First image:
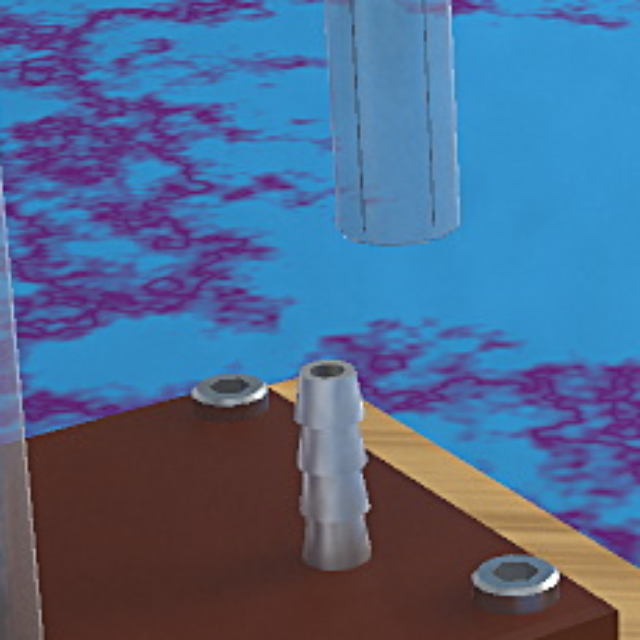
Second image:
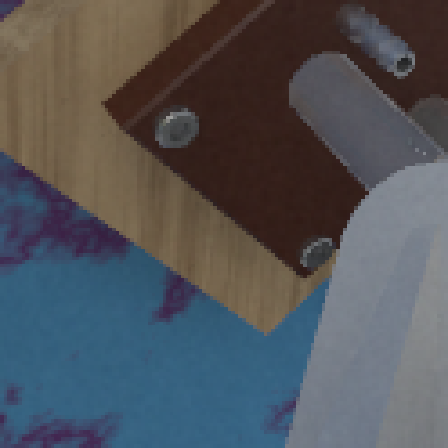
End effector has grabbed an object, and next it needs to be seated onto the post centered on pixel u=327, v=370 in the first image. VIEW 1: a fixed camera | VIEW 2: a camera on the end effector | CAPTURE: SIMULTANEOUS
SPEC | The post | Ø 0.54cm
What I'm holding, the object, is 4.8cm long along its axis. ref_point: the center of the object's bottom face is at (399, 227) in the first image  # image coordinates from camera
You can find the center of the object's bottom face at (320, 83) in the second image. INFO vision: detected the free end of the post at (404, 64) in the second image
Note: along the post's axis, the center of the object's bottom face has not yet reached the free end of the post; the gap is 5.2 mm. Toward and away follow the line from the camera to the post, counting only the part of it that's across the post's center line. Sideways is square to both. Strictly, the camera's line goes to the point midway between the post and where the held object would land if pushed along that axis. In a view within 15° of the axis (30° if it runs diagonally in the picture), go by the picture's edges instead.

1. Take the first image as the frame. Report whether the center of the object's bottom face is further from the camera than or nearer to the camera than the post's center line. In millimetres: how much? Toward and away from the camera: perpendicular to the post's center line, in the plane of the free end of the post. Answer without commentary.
16.7 mm further

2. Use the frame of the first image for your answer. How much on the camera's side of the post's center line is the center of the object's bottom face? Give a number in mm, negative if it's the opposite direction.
-16.7

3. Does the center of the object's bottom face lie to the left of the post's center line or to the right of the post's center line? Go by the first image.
Right

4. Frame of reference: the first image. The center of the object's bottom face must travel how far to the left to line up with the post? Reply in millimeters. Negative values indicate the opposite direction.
+6.1

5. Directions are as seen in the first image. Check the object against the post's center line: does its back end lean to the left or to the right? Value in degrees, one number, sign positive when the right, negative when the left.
0

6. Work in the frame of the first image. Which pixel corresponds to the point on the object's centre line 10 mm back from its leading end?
(392, 107)

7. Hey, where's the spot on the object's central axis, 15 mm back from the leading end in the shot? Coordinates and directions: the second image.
(379, 144)

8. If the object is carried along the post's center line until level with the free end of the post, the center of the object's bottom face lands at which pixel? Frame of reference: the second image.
(301, 64)

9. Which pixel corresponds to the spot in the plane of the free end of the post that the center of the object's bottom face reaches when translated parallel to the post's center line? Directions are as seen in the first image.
(401, 287)

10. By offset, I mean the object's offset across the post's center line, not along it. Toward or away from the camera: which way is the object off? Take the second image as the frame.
Toward the camera

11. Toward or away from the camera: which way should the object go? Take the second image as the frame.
Away from the camera
